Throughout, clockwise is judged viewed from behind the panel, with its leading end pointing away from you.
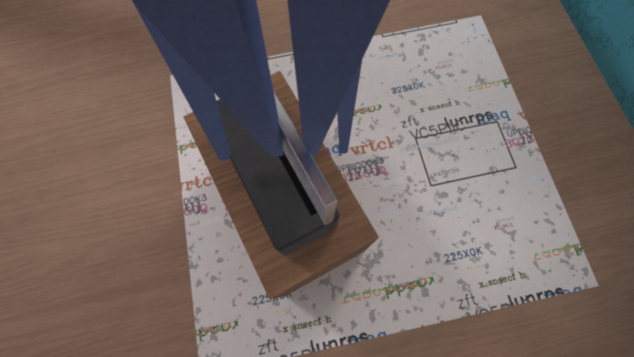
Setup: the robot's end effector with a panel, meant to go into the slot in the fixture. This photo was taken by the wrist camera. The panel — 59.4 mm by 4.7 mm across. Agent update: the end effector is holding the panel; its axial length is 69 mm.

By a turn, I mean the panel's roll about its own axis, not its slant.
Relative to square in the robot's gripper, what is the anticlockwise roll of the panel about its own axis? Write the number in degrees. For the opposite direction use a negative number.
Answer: +29
